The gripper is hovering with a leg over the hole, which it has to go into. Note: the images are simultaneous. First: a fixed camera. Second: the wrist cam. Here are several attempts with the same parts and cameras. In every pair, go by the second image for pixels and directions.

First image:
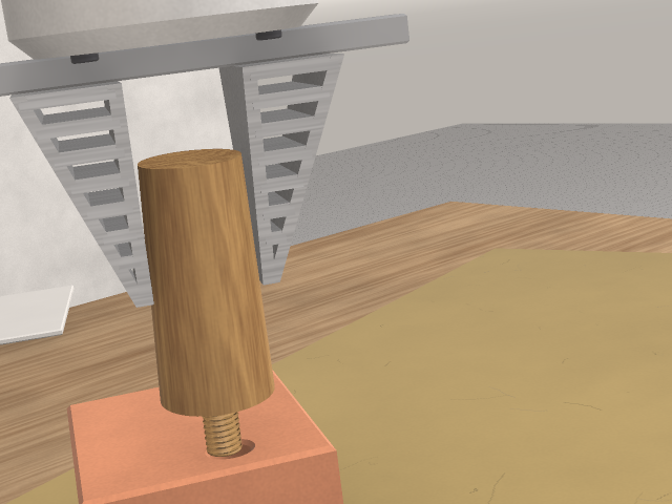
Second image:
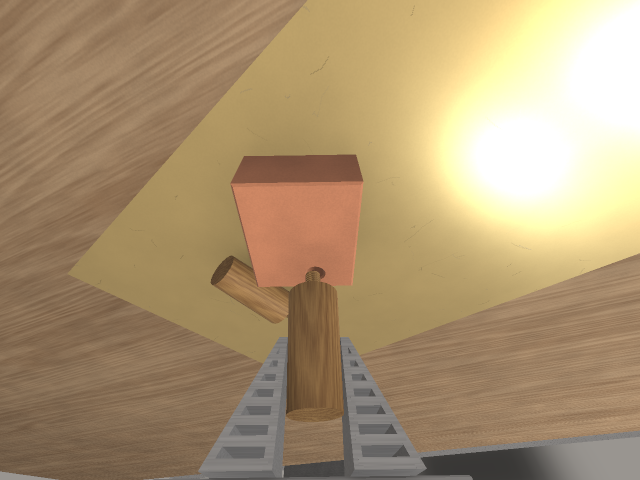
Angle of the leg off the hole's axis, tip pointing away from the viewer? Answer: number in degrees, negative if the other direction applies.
-3

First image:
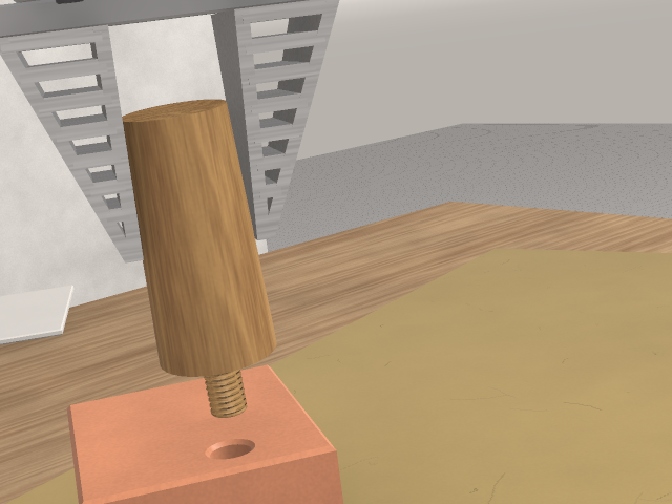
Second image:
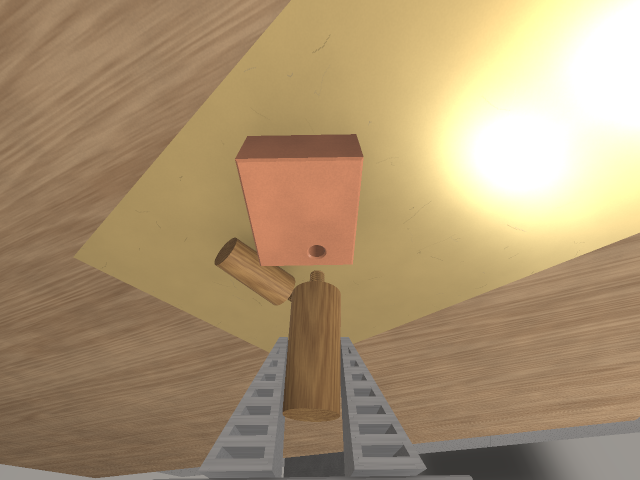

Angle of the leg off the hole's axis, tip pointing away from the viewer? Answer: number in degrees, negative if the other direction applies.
-4

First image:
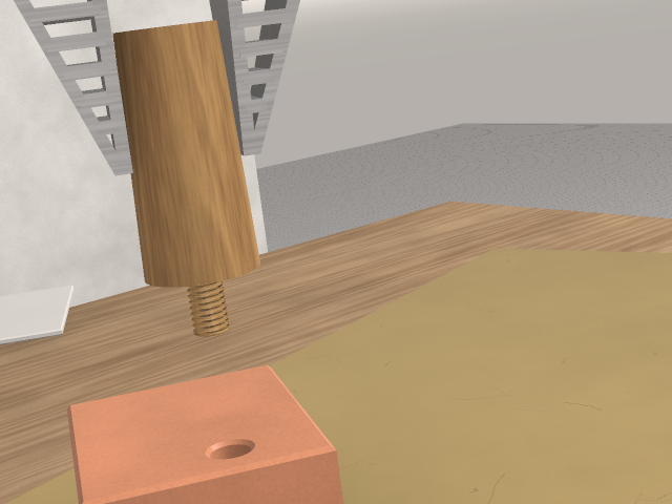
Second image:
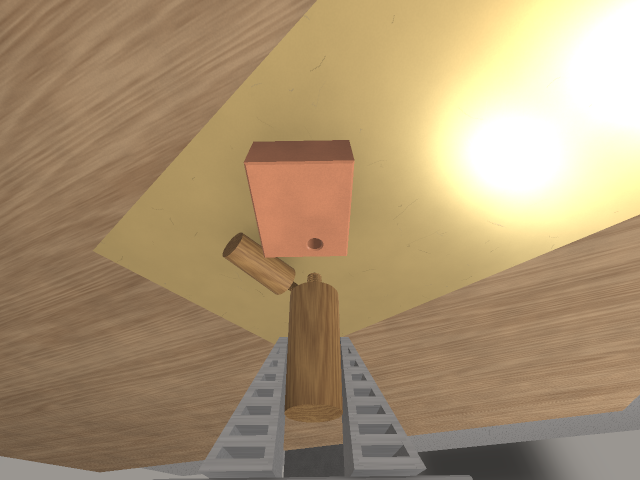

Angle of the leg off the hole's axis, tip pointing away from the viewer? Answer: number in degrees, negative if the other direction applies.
0

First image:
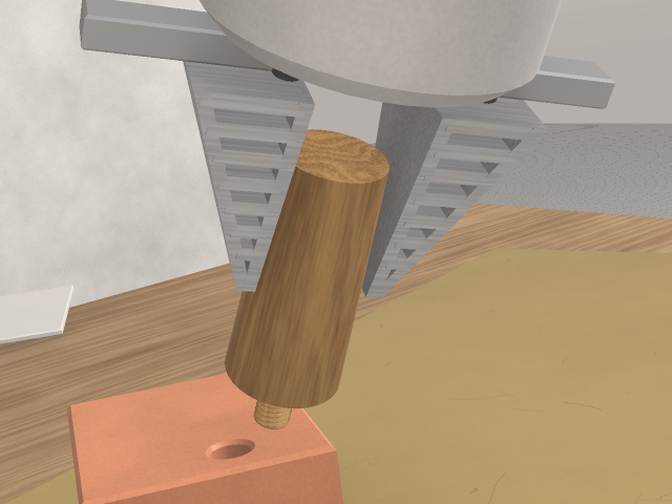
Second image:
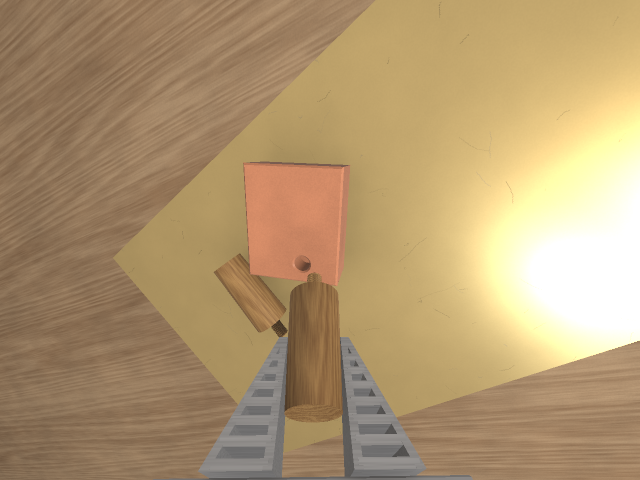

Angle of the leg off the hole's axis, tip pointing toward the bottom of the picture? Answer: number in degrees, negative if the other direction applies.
-23
